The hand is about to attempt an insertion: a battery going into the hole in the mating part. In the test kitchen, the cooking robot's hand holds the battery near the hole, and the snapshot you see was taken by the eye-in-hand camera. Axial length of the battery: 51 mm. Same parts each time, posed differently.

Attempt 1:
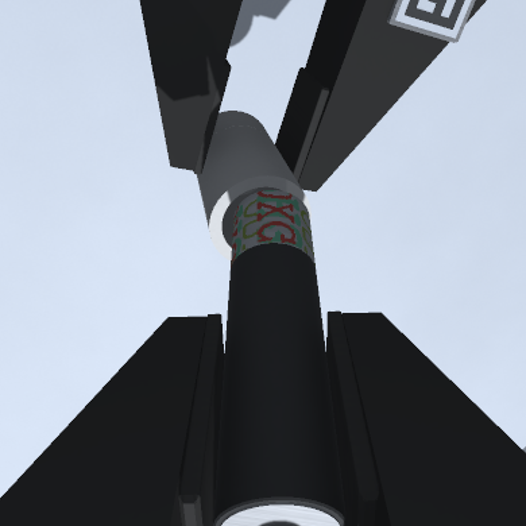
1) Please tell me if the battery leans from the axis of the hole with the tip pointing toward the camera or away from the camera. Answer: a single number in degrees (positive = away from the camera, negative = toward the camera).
-5

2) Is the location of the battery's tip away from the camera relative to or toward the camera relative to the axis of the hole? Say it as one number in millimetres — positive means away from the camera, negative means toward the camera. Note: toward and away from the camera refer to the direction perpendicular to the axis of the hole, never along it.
-2
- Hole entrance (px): (261, 222)
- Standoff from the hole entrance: 3 mm

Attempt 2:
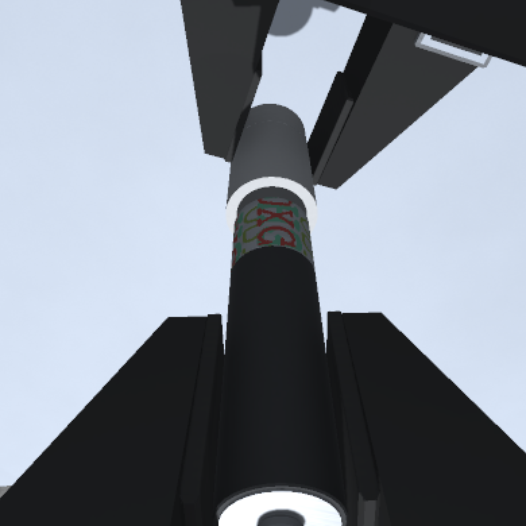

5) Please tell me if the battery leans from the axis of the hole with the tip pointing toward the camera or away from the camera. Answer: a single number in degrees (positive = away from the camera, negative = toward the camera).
0

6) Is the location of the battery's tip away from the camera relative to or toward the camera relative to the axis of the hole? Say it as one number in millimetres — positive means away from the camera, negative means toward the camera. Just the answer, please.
-8
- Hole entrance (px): (271, 215)
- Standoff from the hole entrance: 14 mm

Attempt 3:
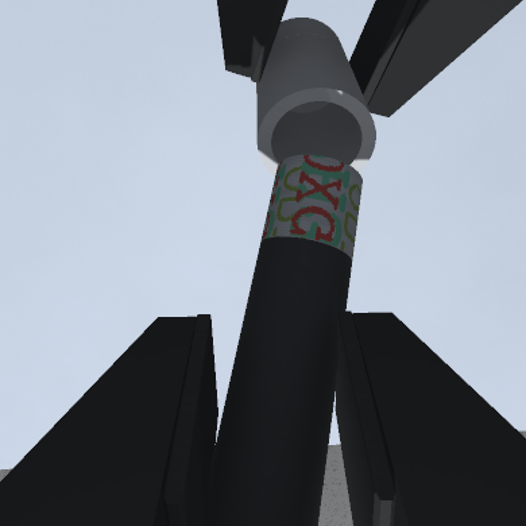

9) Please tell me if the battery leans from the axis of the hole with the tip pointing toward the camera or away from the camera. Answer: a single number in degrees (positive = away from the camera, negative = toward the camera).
-27

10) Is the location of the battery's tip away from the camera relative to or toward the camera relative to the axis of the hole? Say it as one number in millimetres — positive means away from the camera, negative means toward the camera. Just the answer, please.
3
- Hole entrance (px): (316, 141)
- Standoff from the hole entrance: 5 mm

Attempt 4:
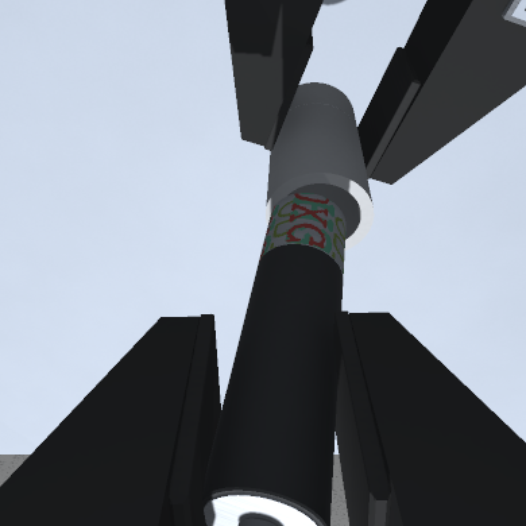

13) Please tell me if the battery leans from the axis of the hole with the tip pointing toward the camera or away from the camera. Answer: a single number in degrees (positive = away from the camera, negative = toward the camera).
1

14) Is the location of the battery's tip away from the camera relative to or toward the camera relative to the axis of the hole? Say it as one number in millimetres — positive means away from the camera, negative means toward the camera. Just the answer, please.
0
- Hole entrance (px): (319, 216)
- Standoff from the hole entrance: 1 mm

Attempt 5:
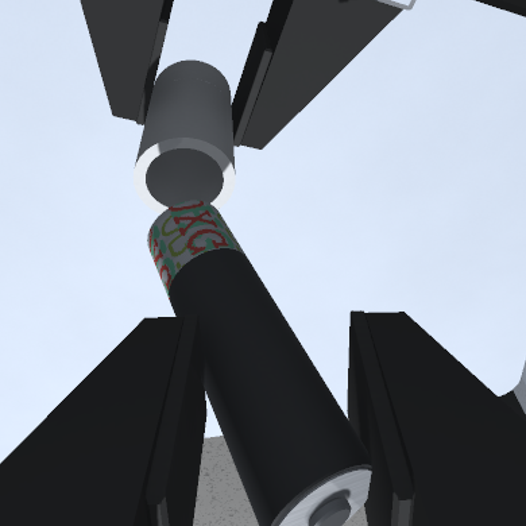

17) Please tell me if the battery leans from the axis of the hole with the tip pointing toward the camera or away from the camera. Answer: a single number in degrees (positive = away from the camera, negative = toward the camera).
4

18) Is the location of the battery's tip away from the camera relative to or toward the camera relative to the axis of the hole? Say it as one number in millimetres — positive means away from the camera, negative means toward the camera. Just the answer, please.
3
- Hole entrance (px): (184, 180)
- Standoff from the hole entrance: 12 mm

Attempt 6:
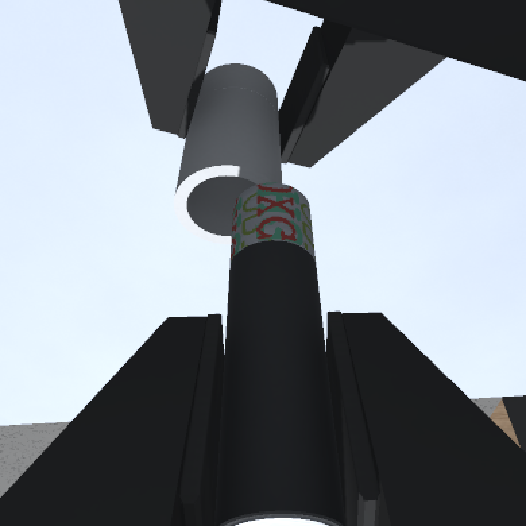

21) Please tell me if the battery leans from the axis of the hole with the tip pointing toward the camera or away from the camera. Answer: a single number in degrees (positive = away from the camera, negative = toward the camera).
0

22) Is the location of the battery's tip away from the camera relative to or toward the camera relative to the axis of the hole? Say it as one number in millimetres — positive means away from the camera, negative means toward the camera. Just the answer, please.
0
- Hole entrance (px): (228, 207)
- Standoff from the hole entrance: 0 mm

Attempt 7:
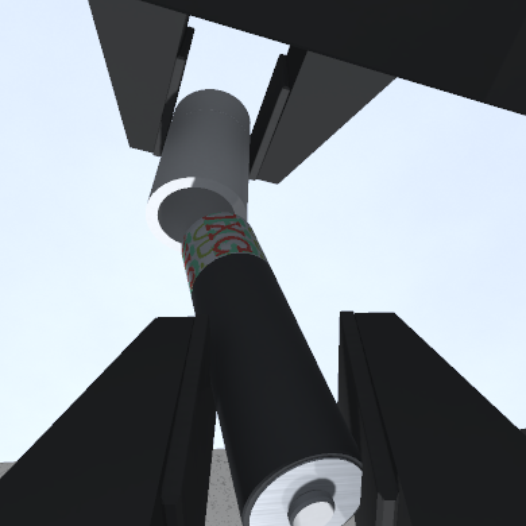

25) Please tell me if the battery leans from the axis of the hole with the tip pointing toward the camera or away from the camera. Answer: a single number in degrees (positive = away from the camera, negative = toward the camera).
13

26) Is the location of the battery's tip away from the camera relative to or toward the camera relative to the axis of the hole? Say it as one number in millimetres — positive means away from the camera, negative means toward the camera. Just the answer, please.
0
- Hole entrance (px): (196, 218)
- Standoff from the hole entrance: 6 mm

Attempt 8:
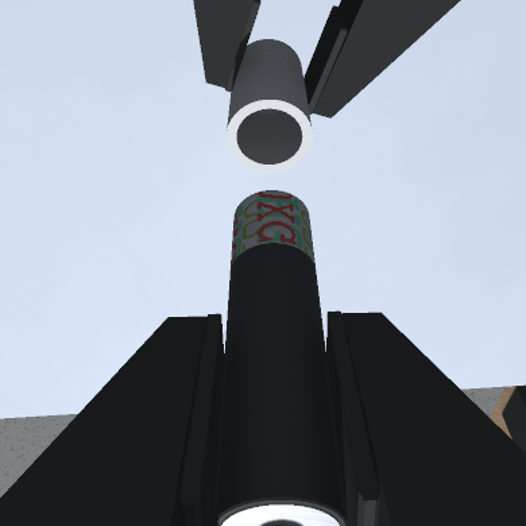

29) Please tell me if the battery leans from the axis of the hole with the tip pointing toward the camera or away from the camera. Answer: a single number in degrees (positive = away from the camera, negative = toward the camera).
0

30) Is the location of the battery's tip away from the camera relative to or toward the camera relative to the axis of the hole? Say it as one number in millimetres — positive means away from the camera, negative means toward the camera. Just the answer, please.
0
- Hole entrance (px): (269, 137)
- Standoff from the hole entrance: 29 mm
